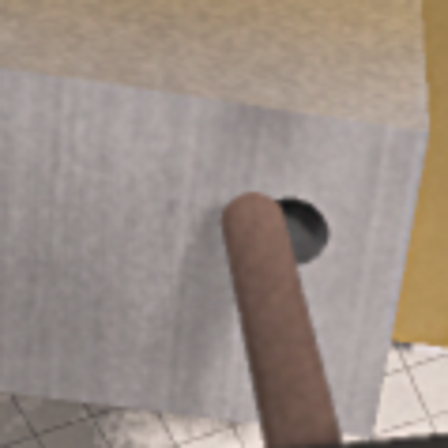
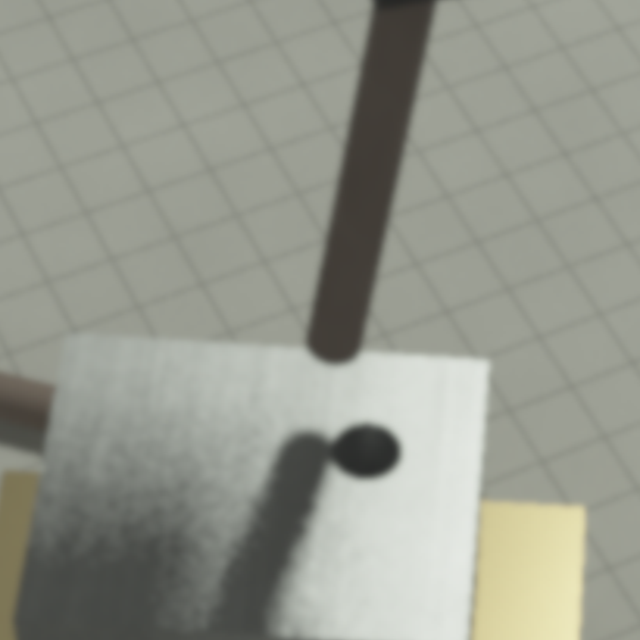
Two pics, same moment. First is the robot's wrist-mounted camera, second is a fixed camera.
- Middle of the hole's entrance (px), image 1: (290, 232)
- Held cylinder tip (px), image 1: (252, 221)
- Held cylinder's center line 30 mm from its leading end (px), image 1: (290, 386)
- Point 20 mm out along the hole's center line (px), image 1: (282, 342)
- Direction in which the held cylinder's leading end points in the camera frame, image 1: [-0.19, -0.51, 0.84]
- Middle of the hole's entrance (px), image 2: (366, 451)
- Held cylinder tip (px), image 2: (333, 344)
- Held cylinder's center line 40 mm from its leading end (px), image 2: (398, 36)
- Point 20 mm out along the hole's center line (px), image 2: (367, 319)
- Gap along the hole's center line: 9.3 mm
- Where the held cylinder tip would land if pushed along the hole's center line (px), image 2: (333, 404)
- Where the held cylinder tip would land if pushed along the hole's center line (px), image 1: (257, 174)
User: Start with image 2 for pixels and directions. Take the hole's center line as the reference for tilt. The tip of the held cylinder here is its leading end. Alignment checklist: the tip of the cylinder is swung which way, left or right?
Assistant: left
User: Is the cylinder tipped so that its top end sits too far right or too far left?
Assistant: right
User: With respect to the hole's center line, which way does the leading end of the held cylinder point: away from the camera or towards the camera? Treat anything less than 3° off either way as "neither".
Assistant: Towards
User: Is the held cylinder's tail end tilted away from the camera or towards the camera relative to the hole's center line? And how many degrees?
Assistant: Away, 4°
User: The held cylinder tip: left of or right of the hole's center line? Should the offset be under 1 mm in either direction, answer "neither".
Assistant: Left
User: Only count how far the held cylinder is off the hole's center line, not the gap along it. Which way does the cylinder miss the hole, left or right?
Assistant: left
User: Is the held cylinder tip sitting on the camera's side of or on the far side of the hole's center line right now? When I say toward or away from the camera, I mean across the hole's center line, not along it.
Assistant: Far side
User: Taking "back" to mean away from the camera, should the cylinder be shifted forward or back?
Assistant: forward
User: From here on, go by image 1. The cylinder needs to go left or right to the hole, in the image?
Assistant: Right
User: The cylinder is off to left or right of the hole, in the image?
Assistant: Left
